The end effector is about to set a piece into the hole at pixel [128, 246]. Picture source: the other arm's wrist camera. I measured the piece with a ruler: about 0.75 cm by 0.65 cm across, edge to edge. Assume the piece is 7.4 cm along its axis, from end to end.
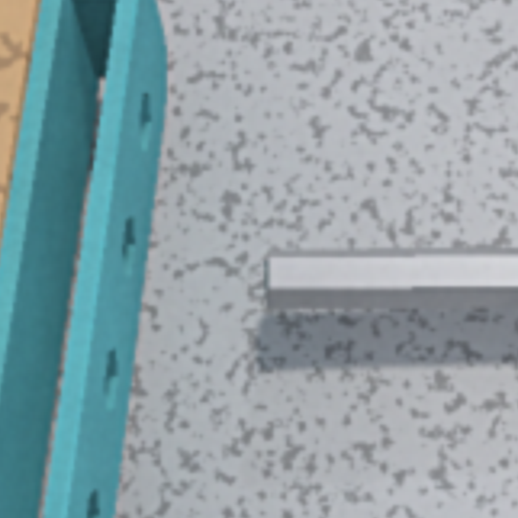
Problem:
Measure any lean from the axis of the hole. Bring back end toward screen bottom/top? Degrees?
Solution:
Toward screen bottom, 2°

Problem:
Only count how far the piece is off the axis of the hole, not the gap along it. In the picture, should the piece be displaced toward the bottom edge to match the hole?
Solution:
No

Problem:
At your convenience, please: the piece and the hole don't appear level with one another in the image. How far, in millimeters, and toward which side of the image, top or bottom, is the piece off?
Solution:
Toward the bottom, 3.4 mm

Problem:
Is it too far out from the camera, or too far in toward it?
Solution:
Too far out from the camera, 5.1 mm.
